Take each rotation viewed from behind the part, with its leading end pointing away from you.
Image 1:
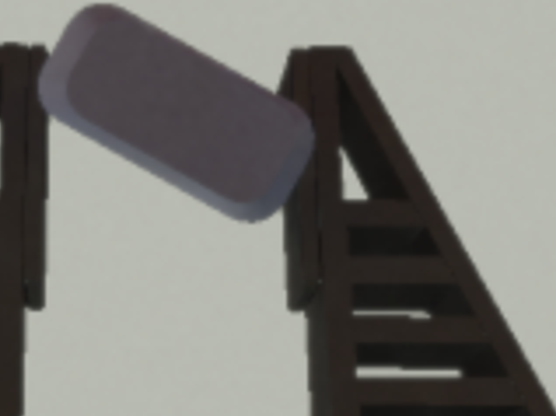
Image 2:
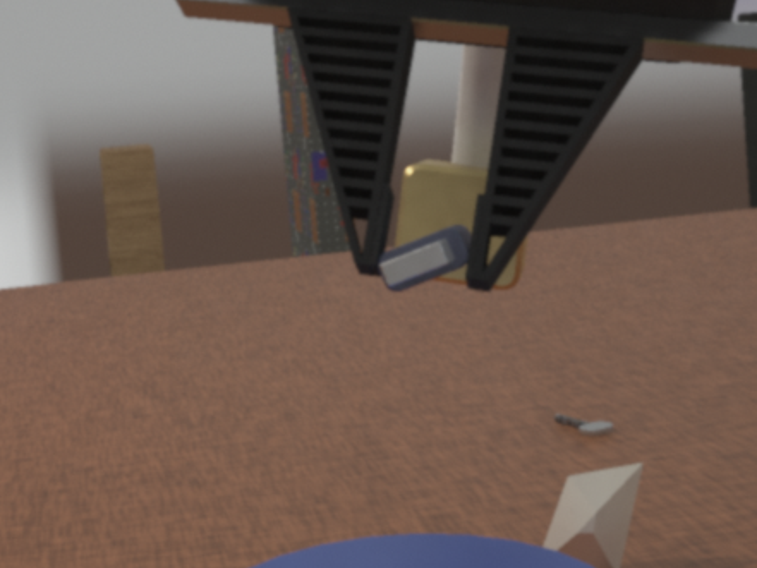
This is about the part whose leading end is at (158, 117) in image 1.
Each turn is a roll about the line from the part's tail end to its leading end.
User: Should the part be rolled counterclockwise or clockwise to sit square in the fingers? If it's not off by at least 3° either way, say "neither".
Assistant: Counterclockwise
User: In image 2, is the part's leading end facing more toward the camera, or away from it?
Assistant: Toward
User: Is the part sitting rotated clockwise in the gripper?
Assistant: Yes
